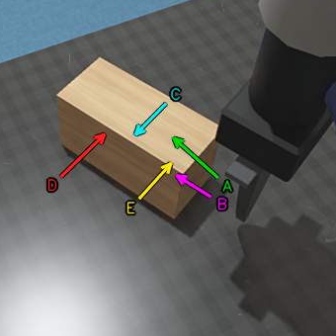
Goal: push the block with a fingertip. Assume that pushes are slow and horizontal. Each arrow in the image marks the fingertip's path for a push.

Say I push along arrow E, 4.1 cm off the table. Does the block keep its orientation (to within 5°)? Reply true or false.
false
